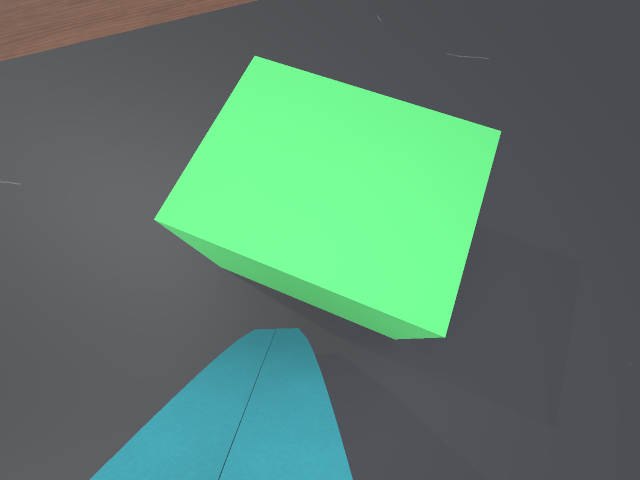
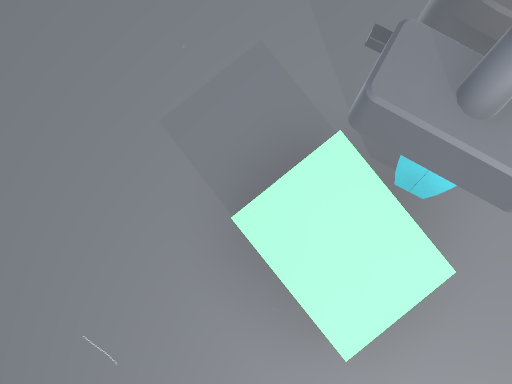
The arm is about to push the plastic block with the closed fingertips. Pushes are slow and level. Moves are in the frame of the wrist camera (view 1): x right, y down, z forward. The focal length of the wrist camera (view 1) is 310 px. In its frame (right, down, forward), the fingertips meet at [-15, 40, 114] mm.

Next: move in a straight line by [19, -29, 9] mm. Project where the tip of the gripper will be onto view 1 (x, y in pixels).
[328, 267]

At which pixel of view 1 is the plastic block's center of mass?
[332, 213]

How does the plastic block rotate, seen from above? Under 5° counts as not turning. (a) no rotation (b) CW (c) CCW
c

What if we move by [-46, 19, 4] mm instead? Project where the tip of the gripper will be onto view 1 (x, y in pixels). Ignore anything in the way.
[160, 395]
